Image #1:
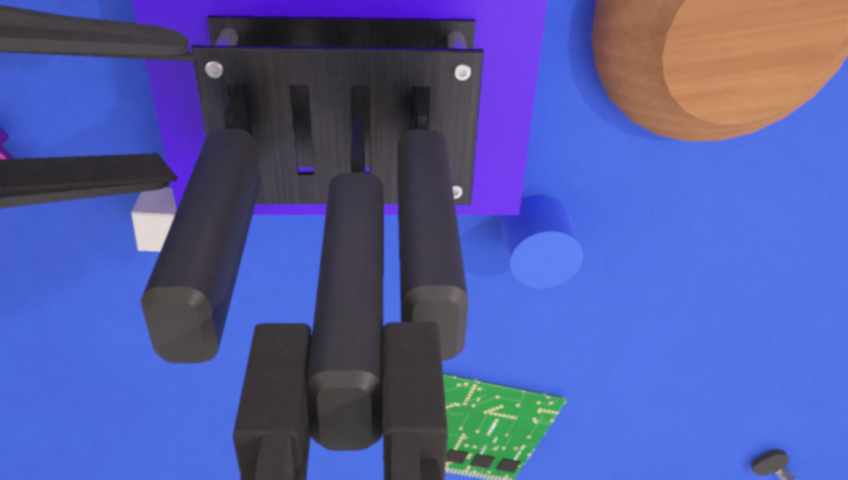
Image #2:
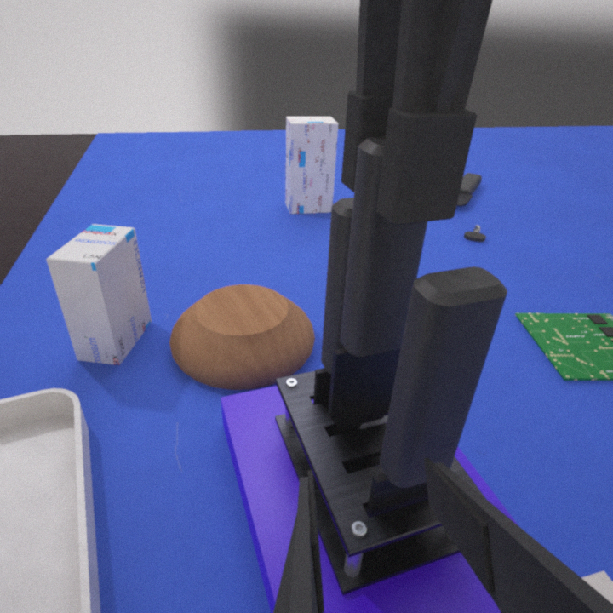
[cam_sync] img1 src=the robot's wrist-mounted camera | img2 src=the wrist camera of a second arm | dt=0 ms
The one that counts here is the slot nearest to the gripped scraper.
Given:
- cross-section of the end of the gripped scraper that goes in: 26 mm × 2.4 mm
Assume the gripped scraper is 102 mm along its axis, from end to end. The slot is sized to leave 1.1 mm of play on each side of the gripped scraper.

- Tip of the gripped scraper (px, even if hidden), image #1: (361, 130)
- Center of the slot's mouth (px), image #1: (361, 132)
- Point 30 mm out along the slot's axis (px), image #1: (357, 191)
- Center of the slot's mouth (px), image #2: (362, 422)
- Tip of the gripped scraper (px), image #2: (360, 423)
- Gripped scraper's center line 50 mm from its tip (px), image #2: (376, 311)
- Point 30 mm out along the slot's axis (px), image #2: (371, 360)
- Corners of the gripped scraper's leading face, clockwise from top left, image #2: (338, 427), (380, 416), (382, 418), (339, 429)
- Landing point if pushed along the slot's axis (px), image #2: (360, 423)
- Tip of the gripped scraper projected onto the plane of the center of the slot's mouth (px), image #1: (361, 130)
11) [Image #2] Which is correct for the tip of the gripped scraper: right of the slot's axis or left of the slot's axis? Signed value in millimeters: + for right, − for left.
-0.7
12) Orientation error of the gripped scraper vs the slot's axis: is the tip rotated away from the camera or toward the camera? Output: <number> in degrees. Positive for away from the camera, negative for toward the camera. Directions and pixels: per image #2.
0
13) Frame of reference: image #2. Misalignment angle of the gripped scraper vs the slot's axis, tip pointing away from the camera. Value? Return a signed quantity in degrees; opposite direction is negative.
0
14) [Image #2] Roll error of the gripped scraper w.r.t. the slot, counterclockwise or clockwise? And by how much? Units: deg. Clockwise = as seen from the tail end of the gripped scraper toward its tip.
0°
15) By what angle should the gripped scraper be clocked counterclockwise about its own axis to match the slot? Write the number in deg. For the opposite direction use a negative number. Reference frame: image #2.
0
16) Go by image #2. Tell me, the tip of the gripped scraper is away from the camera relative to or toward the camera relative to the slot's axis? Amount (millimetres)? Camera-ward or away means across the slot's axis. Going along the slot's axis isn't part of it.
Toward, 0.4 mm
